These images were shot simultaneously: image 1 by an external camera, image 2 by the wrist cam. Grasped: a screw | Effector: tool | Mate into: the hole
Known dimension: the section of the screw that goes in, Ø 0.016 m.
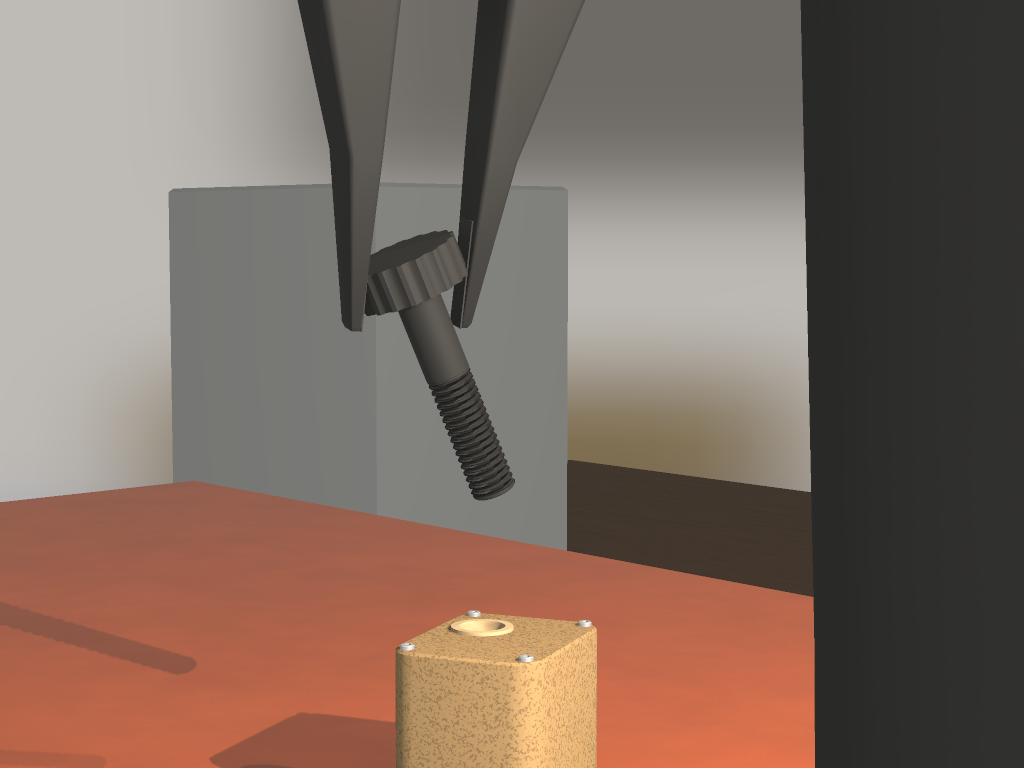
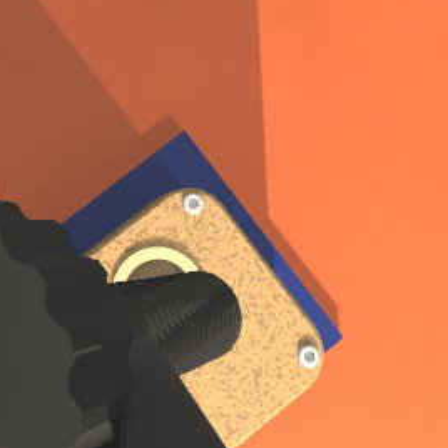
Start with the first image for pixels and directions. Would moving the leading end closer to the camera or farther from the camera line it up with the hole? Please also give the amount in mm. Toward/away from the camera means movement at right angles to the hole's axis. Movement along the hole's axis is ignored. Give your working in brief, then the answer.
Leading end at (494, 490), hole at (482, 625)
Gap along the axis ≈ 47.0 mm
Pushed straight in, it lands at (494, 623)
Its miss has a component of 1.8 px farther from the camera
Scale that way ≈ 0.63 px/mm
Offset = 1.8 / 0.63 = 2.9 mm
=> Closer, 2.9 mm

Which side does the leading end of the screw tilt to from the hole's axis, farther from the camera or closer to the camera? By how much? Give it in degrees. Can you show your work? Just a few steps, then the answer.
If it were straight, the screw would be seen about 82° from end-on
It's seen about 70° from end-on
Its tail end leans 82 - 70 = 12° closer to the camera, so its leading end points farther from the camera
=> Farther, 12°

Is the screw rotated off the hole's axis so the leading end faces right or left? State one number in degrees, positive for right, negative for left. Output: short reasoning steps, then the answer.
Leading end at (494, 490)
50 mm back along its center line: (442, 361)
If it were straight, that would be at (494, 346)
The difference has a component of 51.5 px left
At about 2.93 px/mm, that's 51.5 / 2.93 = 17.6 mm
Its tail end leans asin(17.6 / 50) = 21° that way, so its leading end points right
=> +21
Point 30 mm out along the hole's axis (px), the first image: (482, 540)
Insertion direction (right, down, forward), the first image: [0.00, 1.00, 0.09]
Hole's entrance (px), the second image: (158, 295)
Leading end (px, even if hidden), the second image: (200, 315)
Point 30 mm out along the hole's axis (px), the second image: (166, 307)
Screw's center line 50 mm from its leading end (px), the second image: (80, 350)
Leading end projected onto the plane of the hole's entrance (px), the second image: (180, 294)
